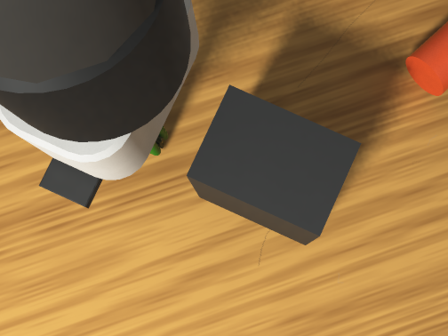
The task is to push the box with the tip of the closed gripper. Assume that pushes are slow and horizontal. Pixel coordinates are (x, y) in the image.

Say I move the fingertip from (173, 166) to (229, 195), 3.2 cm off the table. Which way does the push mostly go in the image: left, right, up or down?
right

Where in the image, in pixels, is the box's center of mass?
(271, 173)

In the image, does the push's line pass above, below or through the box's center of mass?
Below it

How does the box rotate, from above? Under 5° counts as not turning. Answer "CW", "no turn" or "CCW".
CCW
